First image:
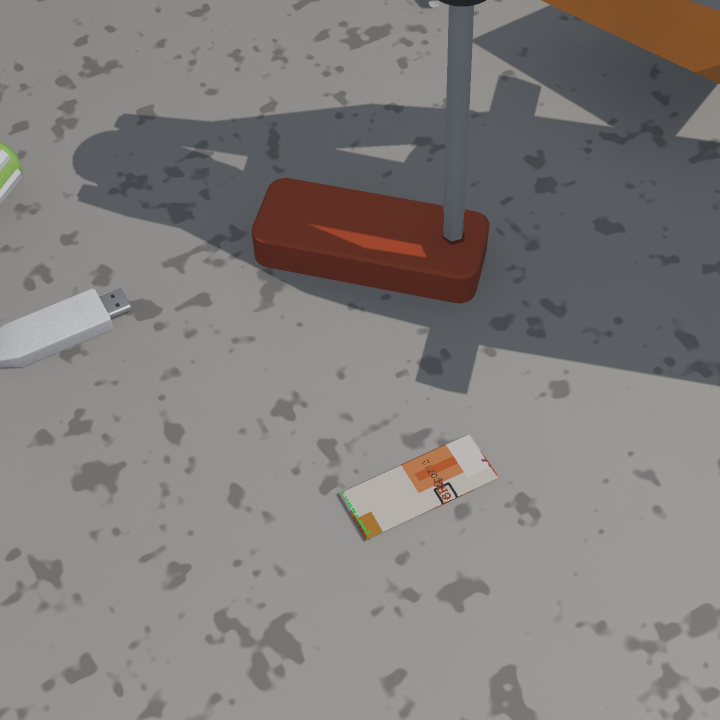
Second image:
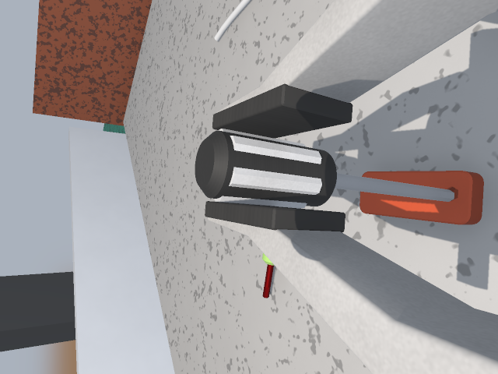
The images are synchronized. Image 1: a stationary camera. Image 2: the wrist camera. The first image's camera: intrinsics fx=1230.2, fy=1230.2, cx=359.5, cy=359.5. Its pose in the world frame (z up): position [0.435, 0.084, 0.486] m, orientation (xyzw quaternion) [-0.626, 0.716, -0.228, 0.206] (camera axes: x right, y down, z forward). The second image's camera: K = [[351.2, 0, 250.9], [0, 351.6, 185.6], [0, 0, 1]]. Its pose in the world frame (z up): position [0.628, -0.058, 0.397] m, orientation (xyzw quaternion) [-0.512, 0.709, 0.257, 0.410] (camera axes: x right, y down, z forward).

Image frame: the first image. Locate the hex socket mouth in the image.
(453, 235)

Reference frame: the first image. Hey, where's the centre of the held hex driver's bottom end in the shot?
(453, 234)

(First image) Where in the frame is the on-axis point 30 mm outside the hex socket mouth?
(459, 160)

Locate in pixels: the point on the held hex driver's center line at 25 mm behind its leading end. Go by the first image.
(455, 170)

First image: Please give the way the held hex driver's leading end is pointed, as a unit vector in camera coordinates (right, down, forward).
[0.03, 0.62, 0.79]

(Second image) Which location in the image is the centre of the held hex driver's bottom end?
(449, 195)

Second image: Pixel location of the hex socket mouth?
(451, 193)

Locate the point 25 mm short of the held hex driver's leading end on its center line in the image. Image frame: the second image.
(418, 191)

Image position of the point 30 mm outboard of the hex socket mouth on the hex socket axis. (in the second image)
(415, 190)

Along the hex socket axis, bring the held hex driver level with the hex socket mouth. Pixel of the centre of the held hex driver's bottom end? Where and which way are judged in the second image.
(451, 196)

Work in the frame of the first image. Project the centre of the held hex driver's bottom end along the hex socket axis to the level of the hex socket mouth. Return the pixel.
(453, 238)

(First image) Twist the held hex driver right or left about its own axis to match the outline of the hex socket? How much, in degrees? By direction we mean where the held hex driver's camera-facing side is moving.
2° left

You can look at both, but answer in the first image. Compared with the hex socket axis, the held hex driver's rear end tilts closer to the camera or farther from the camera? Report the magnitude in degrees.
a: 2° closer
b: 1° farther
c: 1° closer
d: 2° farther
d

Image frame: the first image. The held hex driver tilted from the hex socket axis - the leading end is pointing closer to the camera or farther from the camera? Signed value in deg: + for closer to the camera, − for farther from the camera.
+2

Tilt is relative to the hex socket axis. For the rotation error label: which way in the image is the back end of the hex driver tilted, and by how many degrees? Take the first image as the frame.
Left, 2°

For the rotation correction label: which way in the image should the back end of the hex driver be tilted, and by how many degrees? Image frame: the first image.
Right, 2°
